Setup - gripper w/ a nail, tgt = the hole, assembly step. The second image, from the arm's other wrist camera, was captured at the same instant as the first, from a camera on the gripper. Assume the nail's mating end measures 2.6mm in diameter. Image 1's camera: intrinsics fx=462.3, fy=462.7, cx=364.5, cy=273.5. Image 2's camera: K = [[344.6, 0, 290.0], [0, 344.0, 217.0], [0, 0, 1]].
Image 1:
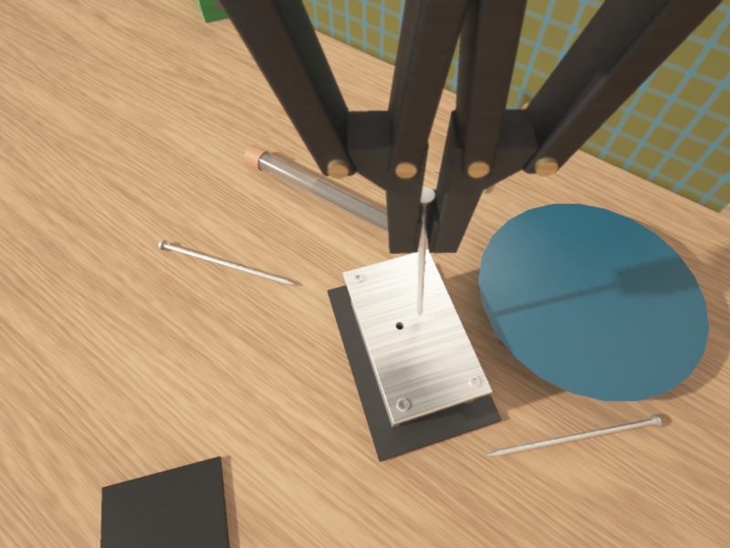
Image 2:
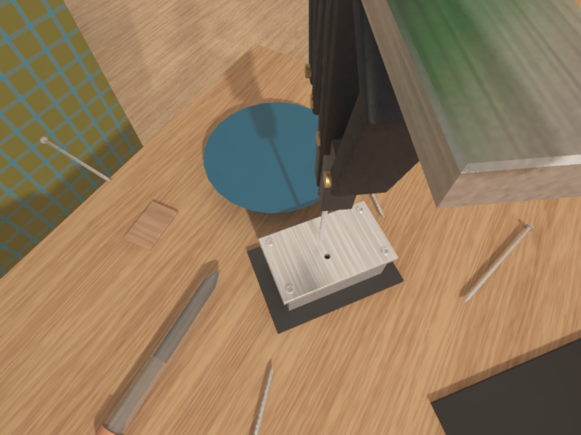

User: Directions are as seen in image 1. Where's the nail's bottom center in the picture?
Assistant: [419, 315]
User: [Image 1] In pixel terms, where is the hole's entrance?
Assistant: [399, 325]
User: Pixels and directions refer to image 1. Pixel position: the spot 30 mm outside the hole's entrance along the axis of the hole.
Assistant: [404, 291]
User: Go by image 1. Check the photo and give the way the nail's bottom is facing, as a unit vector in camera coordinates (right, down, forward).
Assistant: [0.08, 0.52, 0.85]
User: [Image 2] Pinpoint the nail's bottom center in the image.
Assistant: [319, 241]
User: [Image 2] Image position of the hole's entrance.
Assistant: [327, 256]
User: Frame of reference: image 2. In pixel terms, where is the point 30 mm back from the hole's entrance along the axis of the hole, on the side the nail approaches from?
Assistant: [332, 231]
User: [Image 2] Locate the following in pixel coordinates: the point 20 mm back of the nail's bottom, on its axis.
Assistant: [322, 227]
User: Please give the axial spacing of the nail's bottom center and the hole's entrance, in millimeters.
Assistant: 3
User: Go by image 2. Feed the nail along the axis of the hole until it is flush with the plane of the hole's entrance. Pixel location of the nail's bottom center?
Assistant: [319, 243]
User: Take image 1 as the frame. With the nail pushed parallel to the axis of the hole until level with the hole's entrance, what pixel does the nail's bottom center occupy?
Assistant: [418, 318]
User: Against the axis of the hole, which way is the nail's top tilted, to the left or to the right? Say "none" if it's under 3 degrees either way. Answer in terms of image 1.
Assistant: Left
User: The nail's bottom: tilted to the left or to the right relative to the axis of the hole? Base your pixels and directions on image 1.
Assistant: Right
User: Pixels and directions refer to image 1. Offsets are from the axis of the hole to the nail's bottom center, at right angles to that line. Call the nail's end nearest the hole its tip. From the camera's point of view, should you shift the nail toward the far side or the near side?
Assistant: The near side
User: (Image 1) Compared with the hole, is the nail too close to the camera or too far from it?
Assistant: Too far
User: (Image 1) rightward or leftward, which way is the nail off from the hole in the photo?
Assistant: rightward
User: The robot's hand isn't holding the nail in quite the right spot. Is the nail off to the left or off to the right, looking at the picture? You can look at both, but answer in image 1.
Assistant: It's off to the right.
